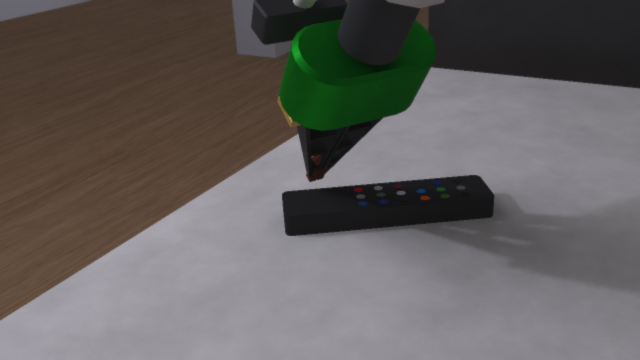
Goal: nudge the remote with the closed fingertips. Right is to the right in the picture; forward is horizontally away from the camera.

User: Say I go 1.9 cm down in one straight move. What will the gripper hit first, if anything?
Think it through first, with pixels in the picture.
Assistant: Path of the gripper's tip: [314, 176] to [315, 197]
Height above the table: 2.6 cm to 0.8 cm
After 0.9 cm, a finger hits the remote at [315, 189].
Answer: The remote
